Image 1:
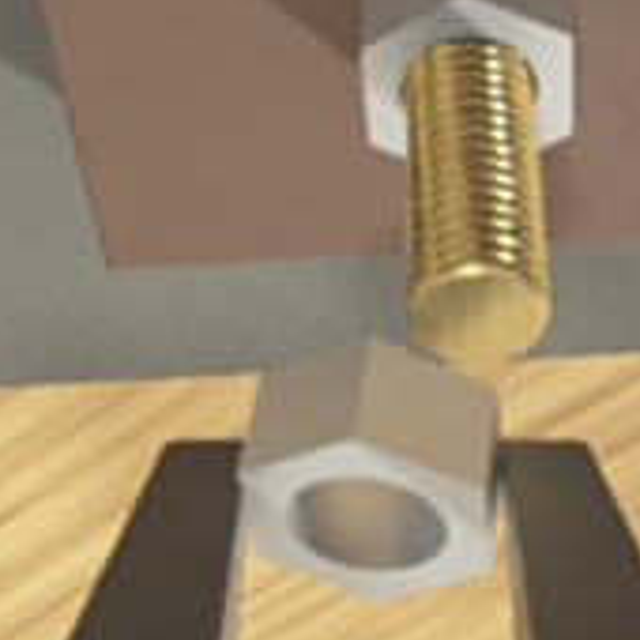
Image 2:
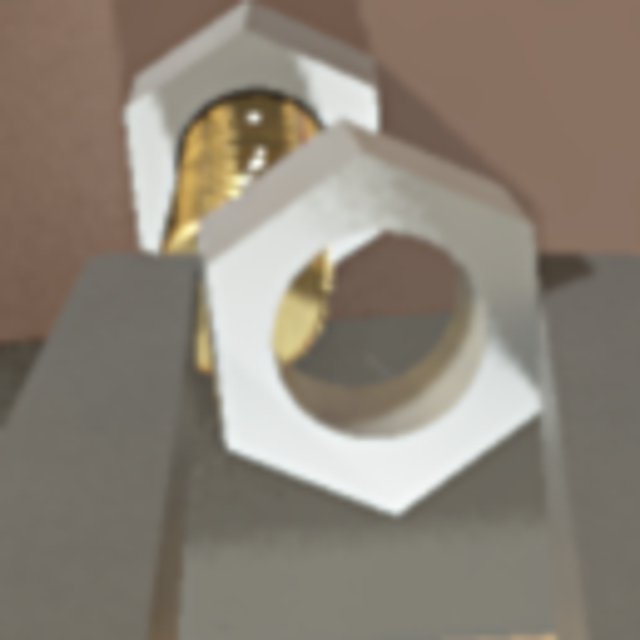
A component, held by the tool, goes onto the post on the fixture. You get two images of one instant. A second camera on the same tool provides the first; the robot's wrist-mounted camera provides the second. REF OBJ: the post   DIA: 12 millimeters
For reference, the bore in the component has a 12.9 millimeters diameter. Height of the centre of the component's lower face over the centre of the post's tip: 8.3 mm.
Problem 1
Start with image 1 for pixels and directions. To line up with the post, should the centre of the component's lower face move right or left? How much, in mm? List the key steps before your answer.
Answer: Leading end at (384, 423), post at (479, 319)
Gap along the axis ≈ 8.3 mm
Pushed straight on, it lands at (384, 348)
Its miss has a component of 96.0 px left
Scale that way ≈ 11.96 px/mm
Offset = 96.0 / 11.96 = 8.0 mm
So: 8.0 mm right
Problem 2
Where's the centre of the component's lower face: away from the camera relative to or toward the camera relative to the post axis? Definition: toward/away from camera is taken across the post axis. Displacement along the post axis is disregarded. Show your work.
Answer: Image 1: leading end at (384, 423), post at (479, 319)
Image 2: leading end at (356, 288), post at (238, 296)
Let g be the gap along the axis, d the offset away from image 1's camera, and s the offset to the right in image 1
s ≈ -8.0 mm
In image 1 it looks 8.0 mm out along the axis: 0.72 g + 0.69 d + 0.02 s = 8.0
In image 2 it looks -1.5 mm out along the axis: 0.34 g - 0.92 d + 0.18 s = -1.5
Solving: g = 8.3 mm, d = 3.1 mm
So: away
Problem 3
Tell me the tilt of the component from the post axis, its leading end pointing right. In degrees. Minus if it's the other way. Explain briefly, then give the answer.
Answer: Leading end at (384, 423)
10 mm back along its center line: (367, 523)
If it were straight, that would be at (384, 520)
The difference has a component of 17.7 px left
At about 12.78 px/mm, that's 17.7 / 12.78 = 1.4 mm
Its back end leans asin(1.4 / 10) = 8° that way, so its leading end points right
So: 8
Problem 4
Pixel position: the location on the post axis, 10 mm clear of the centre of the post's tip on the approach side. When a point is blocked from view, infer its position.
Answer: (483, 410)
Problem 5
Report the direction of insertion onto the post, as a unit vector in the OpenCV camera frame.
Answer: [0.00, -0.77, 0.64]
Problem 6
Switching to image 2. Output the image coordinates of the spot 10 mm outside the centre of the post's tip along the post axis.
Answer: (230, 351)
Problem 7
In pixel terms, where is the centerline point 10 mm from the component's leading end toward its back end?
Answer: (379, 336)
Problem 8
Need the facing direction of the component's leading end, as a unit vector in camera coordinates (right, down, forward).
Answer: [-0.14, -0.27, 0.95]
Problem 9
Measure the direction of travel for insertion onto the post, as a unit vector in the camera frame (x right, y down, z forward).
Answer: [0.00, -0.33, 0.94]
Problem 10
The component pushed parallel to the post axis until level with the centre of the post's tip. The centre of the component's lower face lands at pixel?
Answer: (357, 246)
